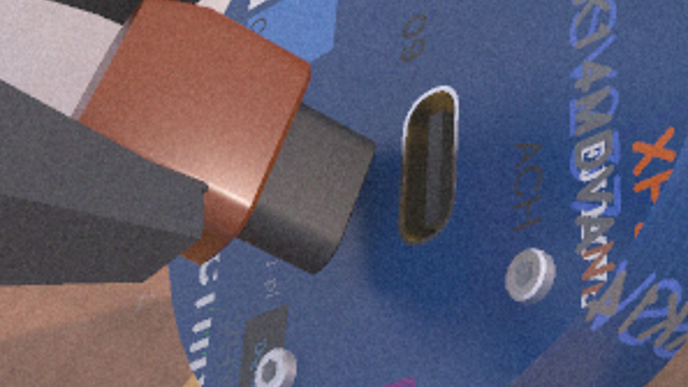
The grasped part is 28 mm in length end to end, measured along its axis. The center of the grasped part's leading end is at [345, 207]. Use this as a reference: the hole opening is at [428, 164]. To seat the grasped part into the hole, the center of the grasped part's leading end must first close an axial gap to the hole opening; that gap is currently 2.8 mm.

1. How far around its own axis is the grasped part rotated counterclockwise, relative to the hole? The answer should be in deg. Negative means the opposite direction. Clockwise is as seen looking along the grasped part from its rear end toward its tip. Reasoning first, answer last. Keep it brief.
Across its tip, its midline runs from [320, 272] to [368, 146]
Matched to the hole, that would run from [321, 271] to [367, 147]
So it's rolled about 2° clockwise
Final answer: -2

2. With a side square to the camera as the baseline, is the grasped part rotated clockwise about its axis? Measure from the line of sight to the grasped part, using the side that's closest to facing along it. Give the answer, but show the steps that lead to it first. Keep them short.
Across its tip, its midline runs from [320, 272] to [368, 146]
Square to the camera, that would run from [306, 276] to [383, 139]
So it's rolled about 32° counterclockwise
Final answer: no

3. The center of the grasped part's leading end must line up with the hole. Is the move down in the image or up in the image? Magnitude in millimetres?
7.7 mm up

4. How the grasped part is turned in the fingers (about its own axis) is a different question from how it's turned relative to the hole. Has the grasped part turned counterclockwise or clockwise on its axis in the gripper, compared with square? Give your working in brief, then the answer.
Across its tip, its midline runs from [320, 272] to [368, 146]
Square in the fingers, that would run from [328, 264] to [360, 154]
So it's rolled about 12° clockwise
Final answer: clockwise

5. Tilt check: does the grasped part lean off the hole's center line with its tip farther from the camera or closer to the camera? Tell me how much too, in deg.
20 degrees closer

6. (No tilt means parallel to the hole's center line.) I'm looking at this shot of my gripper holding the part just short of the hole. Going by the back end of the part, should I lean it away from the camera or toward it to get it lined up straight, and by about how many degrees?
Toward the camera, 20°

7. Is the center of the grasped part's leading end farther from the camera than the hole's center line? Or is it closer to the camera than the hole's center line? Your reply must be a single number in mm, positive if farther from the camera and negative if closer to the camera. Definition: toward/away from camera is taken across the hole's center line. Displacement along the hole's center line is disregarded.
6.8

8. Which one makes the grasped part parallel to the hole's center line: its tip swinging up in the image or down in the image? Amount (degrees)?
5 degrees up
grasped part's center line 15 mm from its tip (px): [217, 141]
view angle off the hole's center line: 54 degrees
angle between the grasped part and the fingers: 21 degrees
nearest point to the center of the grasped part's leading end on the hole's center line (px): [408, 155]
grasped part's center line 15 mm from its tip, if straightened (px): [227, 161]
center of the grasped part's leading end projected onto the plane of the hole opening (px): [365, 215]
